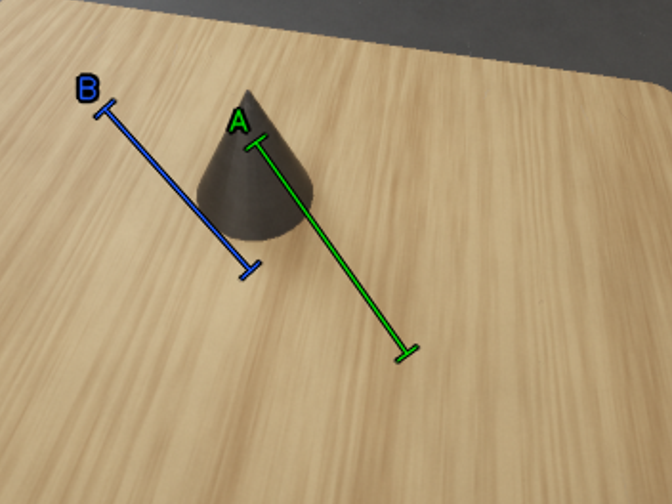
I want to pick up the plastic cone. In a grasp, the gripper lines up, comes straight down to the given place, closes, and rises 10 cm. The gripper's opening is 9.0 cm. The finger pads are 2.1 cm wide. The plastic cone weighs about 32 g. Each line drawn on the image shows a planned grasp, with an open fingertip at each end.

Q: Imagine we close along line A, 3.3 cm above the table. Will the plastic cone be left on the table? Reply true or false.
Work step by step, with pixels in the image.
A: Open fingertips: (255, 142) and (406, 353)
Way in: a finger hits the plastic cone at (249, 94).
Answer: true
